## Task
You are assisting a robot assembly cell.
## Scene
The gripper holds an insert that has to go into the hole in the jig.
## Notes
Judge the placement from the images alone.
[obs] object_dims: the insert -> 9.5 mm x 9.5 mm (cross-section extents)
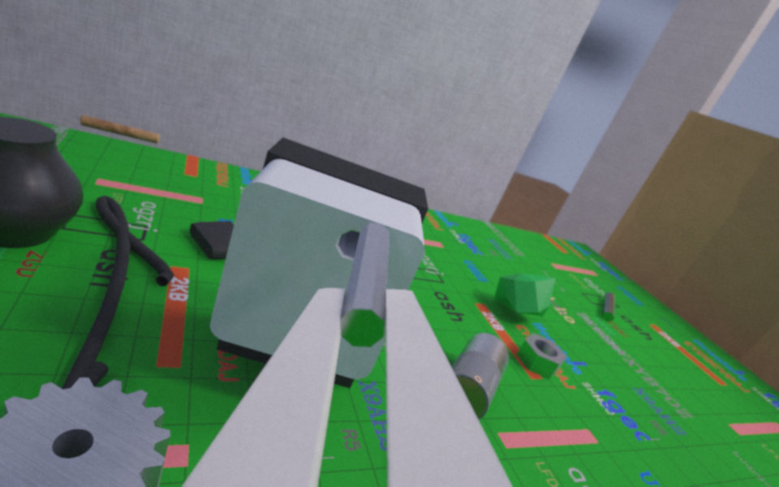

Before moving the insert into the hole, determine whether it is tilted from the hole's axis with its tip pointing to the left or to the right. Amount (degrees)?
right, 1°
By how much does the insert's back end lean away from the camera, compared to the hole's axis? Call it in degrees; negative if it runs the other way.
-3
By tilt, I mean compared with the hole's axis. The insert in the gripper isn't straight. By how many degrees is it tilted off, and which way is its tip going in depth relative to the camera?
3°, tip away from the camera
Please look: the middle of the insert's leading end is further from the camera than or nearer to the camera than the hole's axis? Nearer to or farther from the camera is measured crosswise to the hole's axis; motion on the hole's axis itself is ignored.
nearer
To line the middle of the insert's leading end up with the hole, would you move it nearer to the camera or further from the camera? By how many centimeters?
further, 0.7 cm
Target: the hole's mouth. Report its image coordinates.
(353, 245)
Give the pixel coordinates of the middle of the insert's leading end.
(374, 236)
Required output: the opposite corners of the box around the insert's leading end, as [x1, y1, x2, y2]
[360, 222, 389, 250]
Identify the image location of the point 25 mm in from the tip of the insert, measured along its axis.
(370, 268)
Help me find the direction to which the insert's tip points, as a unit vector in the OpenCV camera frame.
[0.02, -0.37, 0.93]
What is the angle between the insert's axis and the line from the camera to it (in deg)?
21°
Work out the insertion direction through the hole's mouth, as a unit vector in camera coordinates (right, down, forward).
[0.01, -0.42, 0.91]
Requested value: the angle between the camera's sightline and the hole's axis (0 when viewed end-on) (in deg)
26°
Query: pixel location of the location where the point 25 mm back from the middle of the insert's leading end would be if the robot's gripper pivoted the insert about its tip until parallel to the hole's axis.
(371, 273)
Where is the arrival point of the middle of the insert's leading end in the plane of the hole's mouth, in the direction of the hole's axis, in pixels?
(375, 229)
